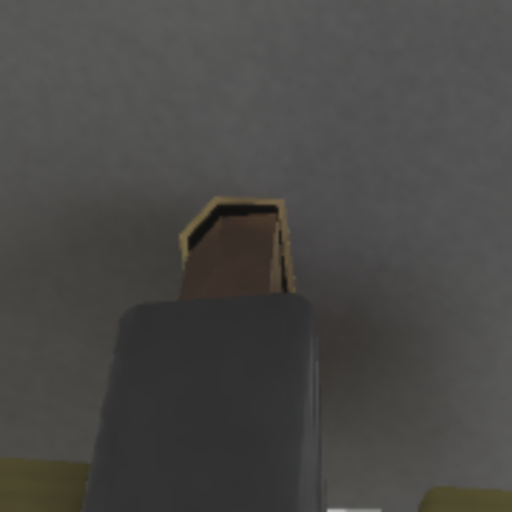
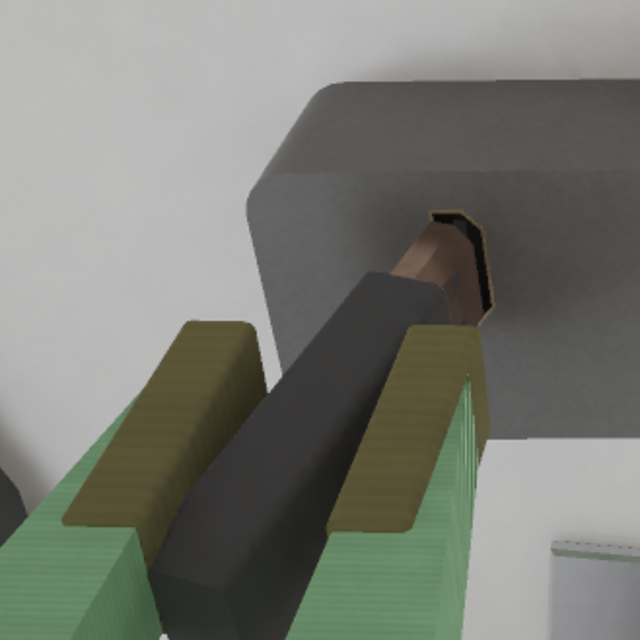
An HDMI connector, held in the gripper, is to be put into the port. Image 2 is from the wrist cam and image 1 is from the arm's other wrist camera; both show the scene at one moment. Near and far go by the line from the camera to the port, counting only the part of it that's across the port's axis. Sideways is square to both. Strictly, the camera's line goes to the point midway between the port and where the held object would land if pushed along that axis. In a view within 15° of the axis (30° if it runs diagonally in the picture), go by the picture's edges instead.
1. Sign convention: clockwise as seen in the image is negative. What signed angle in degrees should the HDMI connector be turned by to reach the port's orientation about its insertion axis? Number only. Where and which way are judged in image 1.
2
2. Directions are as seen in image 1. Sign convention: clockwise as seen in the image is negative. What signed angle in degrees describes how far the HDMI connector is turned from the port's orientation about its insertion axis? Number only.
-2
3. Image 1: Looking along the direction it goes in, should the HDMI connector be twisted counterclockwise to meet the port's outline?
Yes.
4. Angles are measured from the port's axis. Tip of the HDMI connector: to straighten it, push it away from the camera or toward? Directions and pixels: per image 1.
Toward
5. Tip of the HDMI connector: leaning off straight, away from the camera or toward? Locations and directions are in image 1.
Away
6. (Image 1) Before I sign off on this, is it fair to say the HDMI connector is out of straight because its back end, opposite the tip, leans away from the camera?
No
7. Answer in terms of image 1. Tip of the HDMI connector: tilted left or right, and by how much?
Left by 11°
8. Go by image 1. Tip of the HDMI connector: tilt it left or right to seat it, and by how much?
Right by 11°
